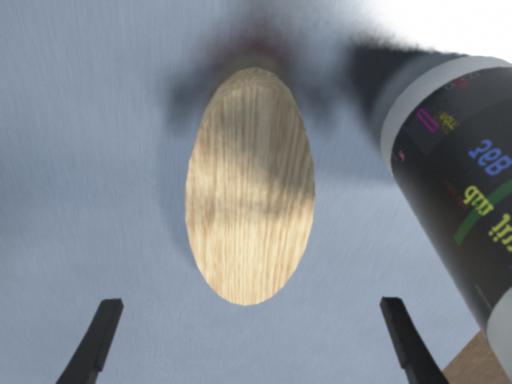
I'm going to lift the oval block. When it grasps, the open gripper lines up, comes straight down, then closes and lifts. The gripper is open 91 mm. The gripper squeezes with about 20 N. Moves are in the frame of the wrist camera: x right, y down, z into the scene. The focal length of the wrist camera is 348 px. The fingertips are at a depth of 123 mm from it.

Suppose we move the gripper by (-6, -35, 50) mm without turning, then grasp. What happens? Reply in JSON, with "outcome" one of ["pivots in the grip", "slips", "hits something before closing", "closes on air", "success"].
{"outcome": "success"}

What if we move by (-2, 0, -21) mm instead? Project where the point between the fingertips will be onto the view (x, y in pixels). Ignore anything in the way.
(245, 323)

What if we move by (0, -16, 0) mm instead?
(252, 256)

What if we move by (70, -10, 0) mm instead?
(450, 273)

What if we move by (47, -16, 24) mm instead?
(364, 244)

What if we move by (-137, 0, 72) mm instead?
(8, 260)

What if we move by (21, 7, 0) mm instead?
(310, 320)

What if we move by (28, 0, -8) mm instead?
(337, 307)
